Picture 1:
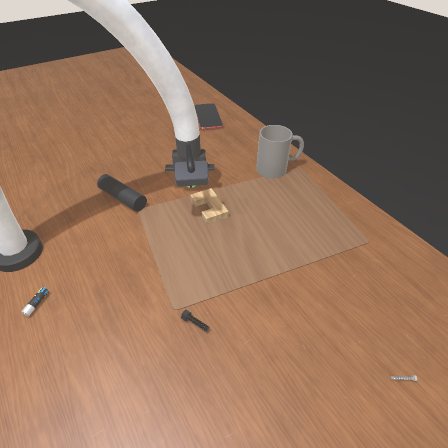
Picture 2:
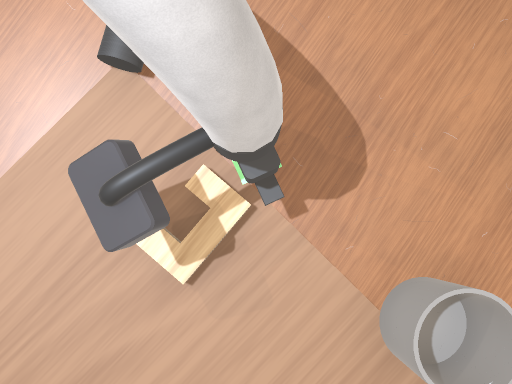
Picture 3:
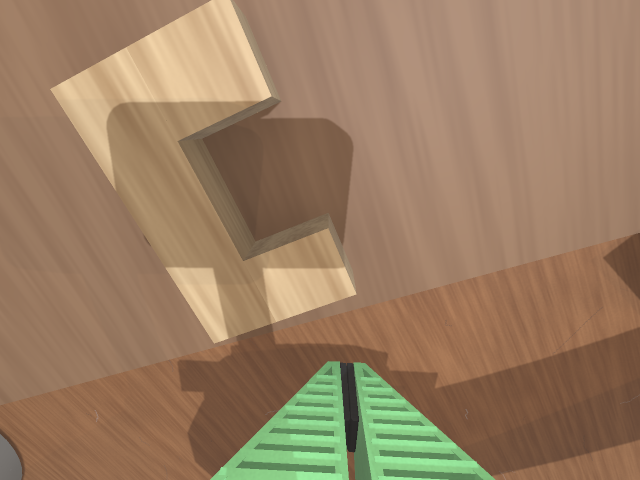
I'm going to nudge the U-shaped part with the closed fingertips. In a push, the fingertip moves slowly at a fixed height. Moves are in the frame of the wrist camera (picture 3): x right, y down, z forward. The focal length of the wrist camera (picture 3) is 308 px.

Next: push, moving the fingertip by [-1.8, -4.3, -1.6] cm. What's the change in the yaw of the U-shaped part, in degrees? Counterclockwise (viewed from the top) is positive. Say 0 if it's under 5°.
8
